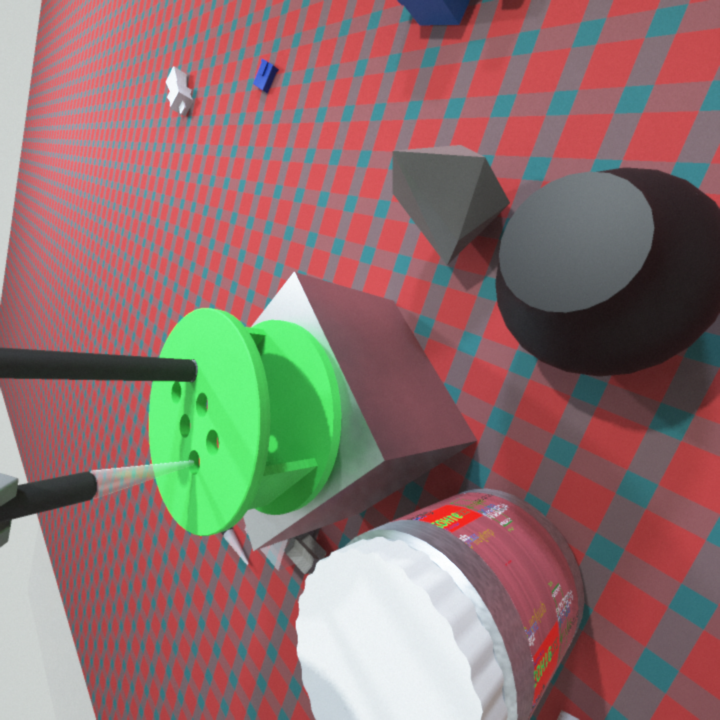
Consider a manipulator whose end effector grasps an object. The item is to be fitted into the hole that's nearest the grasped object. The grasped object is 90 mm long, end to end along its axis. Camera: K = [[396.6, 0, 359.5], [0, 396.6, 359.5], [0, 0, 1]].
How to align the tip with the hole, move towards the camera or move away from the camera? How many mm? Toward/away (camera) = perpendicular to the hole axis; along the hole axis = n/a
0.0 mm
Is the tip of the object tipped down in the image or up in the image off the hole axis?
Up
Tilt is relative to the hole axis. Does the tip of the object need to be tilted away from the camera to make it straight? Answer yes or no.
no
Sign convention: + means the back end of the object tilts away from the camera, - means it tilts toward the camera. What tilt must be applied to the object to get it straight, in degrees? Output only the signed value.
+3
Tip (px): [192, 462]
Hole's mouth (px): [194, 462]
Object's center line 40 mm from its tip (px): [49, 494]
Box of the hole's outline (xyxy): [188, 449, 200, 475]
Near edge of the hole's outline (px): [200, 461]
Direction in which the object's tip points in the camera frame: [0.61, 0.00, 0.79]
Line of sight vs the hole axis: 64°
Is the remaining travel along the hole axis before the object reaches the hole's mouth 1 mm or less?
Yes
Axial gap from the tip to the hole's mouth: 0.4 mm
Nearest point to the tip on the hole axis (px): [192, 462]
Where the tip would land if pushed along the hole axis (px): [194, 462]
